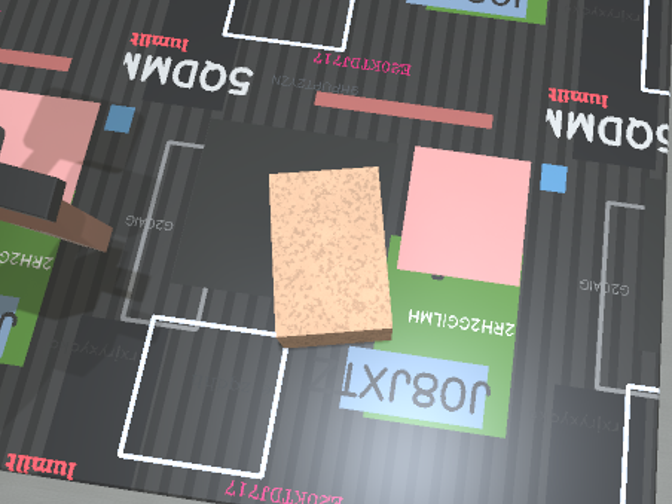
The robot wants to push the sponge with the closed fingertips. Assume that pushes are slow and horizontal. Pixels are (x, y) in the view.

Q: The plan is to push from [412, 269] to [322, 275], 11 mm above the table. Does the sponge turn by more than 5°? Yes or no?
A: Yes
